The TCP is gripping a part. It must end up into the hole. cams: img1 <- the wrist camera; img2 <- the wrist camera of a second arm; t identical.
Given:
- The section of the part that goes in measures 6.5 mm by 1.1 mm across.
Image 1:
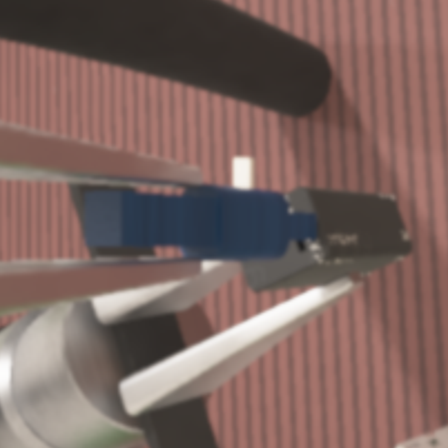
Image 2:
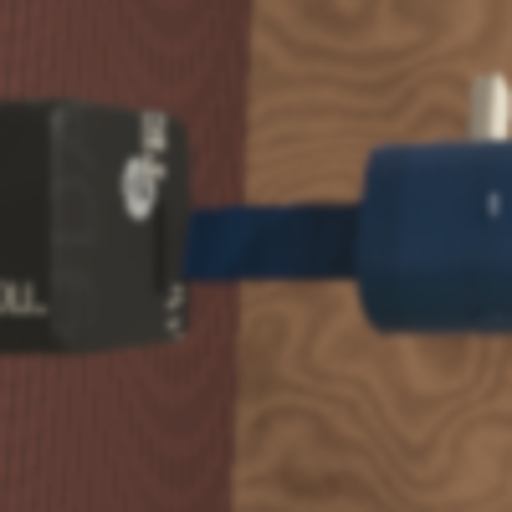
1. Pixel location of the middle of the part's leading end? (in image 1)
(314, 227)
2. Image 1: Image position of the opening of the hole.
(297, 236)
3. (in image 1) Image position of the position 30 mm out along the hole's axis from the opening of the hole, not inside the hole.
(213, 237)
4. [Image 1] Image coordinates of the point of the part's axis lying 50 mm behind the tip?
(151, 220)
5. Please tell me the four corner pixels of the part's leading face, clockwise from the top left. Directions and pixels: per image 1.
(313, 215), (316, 215), (316, 239), (312, 239)
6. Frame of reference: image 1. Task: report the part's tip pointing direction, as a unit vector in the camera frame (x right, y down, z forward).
[0.45, 0.01, 0.89]
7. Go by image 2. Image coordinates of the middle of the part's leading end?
(188, 245)
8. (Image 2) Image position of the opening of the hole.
(160, 248)
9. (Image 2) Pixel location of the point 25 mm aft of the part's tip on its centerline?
(477, 236)
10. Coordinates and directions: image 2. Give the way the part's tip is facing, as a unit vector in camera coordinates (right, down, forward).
[-0.93, 0.03, 0.37]
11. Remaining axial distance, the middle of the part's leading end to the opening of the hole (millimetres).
0 mm
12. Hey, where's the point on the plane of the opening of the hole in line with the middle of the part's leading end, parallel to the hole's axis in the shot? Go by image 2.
(186, 245)
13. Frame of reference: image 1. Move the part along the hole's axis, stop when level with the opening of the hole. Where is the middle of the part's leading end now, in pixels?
(315, 227)
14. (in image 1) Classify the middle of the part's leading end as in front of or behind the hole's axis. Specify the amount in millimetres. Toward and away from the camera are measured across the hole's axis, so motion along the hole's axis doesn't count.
in front, 5 mm
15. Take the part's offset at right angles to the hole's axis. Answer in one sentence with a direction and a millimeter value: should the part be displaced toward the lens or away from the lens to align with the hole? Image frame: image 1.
It should be displaced 5 mm away from the lens.
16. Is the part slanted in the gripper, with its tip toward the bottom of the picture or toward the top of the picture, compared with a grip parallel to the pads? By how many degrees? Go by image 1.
down, 1 degree
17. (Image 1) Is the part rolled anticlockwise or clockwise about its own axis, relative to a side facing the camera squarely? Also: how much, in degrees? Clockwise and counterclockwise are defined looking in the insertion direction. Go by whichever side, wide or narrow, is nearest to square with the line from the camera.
anticlockwise, 2 degrees
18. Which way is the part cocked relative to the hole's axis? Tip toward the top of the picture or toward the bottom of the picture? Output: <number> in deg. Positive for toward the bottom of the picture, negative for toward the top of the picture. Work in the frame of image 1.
1
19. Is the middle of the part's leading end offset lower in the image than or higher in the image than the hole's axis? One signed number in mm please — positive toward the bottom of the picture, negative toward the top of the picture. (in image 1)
-2
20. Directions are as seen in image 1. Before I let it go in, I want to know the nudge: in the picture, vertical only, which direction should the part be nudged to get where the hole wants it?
Down
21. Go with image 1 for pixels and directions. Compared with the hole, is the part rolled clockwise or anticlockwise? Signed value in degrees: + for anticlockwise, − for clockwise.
-23
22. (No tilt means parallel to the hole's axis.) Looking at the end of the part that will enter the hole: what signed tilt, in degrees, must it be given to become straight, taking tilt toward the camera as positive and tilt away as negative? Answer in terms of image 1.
-2°
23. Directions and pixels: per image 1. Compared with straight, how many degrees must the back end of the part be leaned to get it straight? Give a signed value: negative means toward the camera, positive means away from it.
-2°
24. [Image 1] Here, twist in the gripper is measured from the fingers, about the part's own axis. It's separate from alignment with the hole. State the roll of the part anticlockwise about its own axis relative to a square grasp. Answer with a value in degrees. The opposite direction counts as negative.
0
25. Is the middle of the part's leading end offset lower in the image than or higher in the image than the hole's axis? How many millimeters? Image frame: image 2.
0 mm
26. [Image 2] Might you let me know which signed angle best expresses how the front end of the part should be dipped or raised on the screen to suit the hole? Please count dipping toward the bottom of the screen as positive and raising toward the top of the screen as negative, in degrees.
-2°
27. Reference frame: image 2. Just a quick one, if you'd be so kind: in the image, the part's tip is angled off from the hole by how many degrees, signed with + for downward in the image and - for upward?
+2°
